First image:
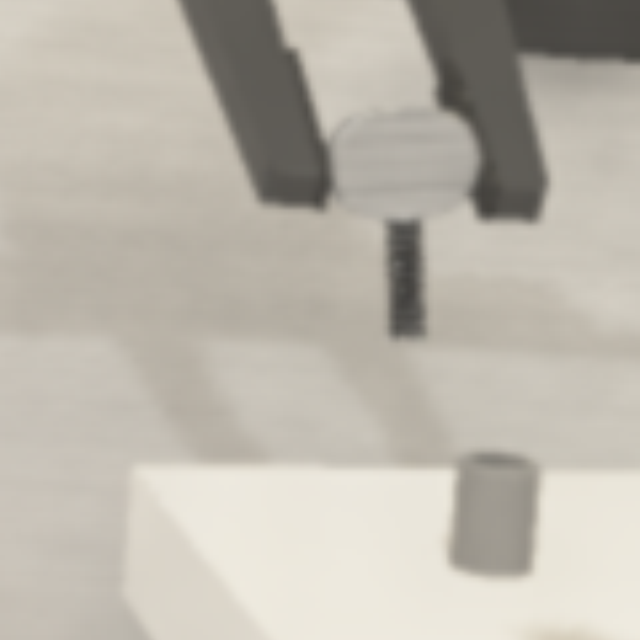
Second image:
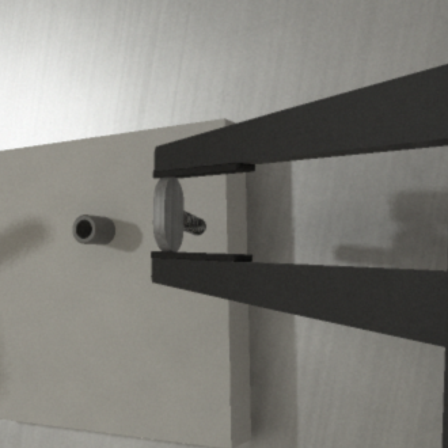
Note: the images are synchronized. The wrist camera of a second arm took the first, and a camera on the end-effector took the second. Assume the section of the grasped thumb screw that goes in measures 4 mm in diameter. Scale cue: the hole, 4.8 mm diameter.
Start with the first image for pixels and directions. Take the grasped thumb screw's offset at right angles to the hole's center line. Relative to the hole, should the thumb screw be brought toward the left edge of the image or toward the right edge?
It should be brought toward the right edge.
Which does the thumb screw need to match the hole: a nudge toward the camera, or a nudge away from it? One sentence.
It needs a nudge toward the camera.
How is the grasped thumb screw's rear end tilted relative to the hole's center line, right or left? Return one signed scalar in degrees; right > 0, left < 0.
-6
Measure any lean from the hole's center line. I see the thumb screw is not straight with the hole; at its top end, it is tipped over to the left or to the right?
It is tipped to the left.
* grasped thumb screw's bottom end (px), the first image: (407, 337)
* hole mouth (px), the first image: (499, 460)
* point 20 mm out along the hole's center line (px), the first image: (518, 228)
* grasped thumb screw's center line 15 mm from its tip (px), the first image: (402, 181)
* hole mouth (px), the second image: (83, 229)
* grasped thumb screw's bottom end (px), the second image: (197, 227)
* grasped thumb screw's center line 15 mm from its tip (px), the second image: (171, 215)
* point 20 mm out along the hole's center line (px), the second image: (36, 225)
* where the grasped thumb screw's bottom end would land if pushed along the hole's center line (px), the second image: (205, 227)
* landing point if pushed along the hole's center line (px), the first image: (404, 377)
